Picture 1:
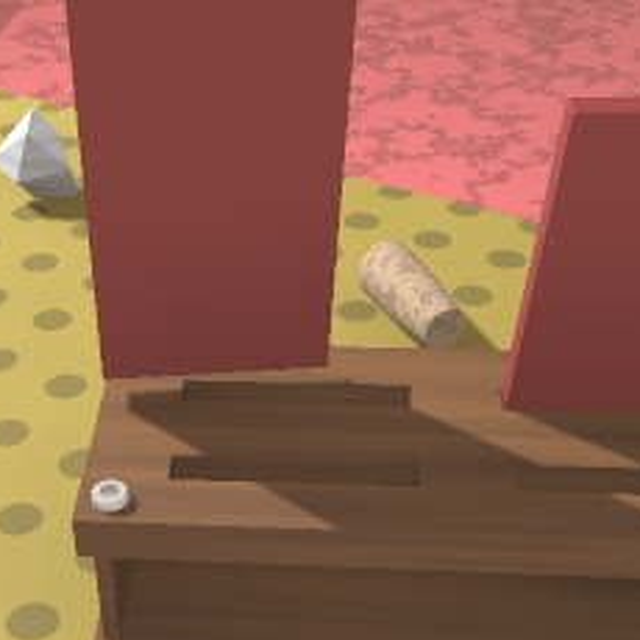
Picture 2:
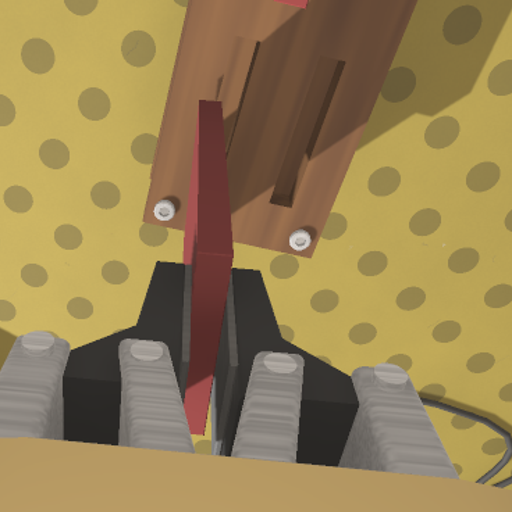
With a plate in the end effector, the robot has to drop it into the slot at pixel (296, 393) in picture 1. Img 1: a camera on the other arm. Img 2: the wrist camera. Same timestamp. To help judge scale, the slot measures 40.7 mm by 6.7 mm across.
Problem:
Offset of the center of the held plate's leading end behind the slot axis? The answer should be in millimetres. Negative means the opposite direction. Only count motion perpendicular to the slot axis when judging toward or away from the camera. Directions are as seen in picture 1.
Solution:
3
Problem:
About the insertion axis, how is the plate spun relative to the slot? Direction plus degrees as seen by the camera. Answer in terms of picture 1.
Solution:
CCW 8°
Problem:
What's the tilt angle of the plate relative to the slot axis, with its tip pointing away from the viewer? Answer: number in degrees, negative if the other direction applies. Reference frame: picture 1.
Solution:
0
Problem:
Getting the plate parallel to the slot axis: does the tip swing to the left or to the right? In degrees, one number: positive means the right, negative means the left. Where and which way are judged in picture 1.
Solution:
0
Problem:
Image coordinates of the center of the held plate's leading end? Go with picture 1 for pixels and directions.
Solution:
(214, 364)
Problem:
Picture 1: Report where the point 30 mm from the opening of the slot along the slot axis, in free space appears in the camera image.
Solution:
(305, 230)
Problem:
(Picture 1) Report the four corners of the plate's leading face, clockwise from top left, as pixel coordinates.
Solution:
(103, 362), (323, 349), (327, 367), (102, 380)
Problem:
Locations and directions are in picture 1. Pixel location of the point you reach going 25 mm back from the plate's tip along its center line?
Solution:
(212, 229)
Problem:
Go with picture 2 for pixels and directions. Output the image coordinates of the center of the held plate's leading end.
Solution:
(201, 174)
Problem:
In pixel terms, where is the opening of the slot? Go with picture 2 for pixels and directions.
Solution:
(225, 119)
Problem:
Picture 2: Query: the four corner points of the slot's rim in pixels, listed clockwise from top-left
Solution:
(234, 35), (260, 41), (217, 191), (194, 186)
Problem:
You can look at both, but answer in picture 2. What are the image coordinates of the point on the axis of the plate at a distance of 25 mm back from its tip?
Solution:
(201, 214)
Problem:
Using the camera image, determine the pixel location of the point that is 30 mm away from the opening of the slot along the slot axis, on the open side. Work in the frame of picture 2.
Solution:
(228, 161)
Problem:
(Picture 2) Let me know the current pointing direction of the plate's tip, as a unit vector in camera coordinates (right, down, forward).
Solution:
[0.08, -0.59, 0.80]
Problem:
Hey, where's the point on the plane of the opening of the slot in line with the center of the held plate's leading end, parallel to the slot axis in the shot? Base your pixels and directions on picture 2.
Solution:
(201, 168)
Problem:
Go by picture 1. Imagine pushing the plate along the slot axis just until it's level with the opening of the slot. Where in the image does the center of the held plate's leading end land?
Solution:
(214, 383)
